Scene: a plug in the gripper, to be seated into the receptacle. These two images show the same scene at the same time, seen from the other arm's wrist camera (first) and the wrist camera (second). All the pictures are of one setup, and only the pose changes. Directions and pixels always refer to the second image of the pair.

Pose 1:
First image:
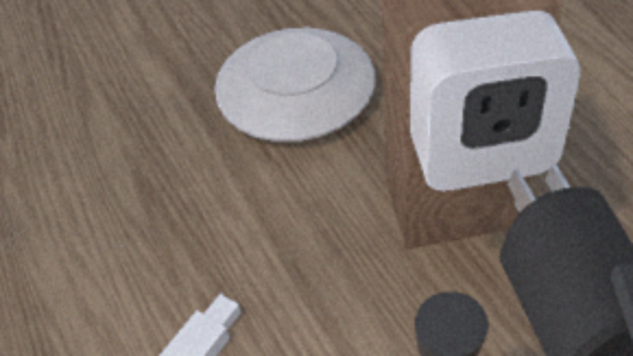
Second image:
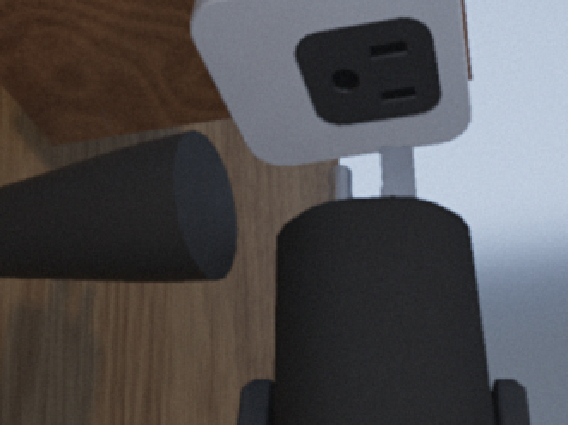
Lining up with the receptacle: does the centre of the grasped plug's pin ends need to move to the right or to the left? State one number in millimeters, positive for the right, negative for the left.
0.2
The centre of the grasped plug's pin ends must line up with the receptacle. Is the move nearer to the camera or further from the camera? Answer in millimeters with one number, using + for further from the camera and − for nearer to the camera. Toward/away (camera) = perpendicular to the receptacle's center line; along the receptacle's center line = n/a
2.7
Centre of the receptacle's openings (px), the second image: (370, 77)

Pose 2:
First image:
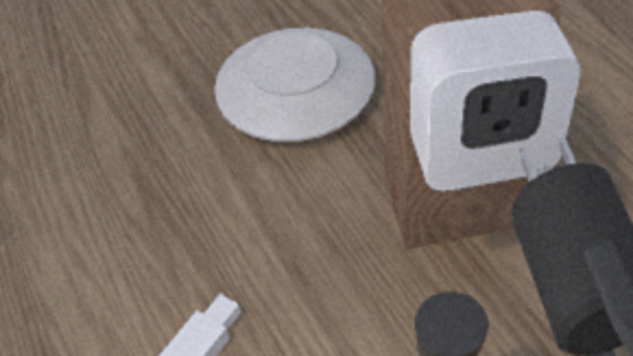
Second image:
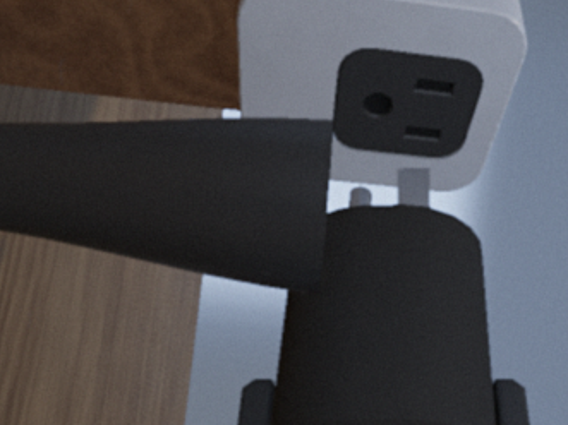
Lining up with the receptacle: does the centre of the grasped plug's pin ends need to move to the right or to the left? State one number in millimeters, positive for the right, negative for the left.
3.6
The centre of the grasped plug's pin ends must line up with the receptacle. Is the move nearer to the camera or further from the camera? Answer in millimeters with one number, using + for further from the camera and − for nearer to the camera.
-6.3
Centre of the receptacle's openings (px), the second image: (404, 108)

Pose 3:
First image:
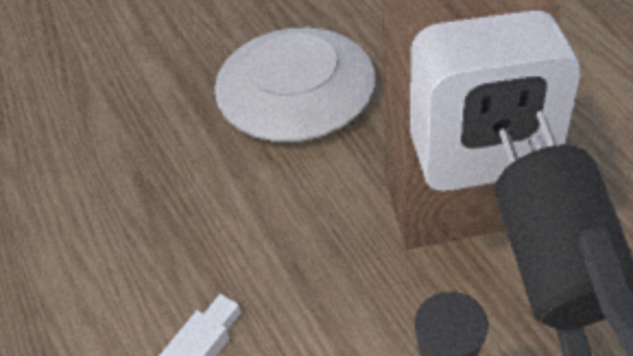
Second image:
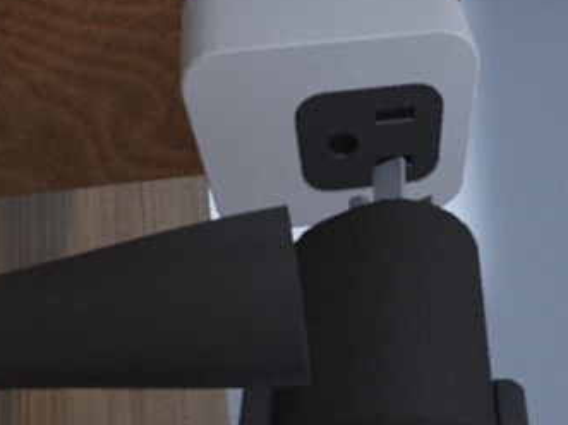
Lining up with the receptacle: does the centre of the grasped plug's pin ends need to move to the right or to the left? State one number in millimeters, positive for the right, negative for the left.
-0.5
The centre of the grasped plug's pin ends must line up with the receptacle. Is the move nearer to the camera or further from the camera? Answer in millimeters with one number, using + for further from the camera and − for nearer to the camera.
-4.9
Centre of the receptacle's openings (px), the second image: (370, 142)

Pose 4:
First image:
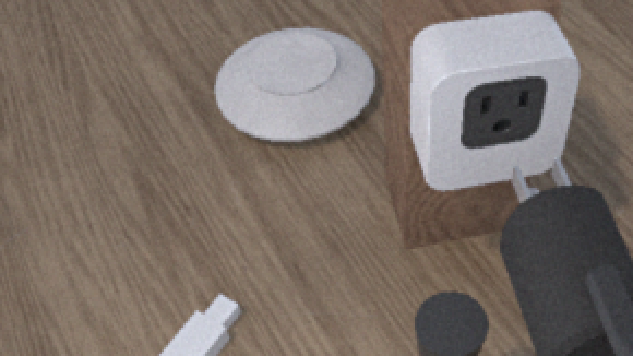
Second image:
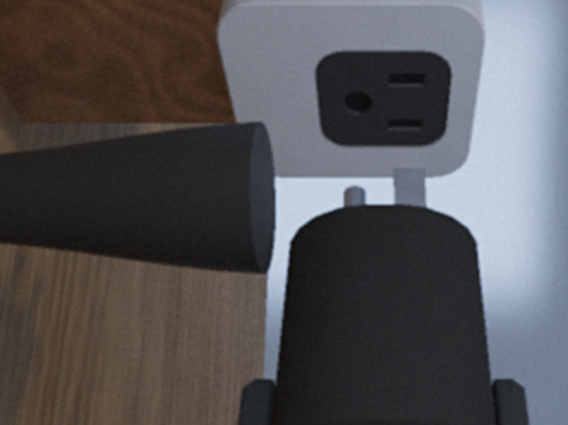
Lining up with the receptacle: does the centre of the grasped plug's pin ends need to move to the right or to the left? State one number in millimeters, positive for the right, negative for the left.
0.0
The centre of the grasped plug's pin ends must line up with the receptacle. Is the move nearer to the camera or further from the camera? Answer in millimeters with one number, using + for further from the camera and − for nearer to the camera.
0.0
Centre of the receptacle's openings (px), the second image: (383, 103)
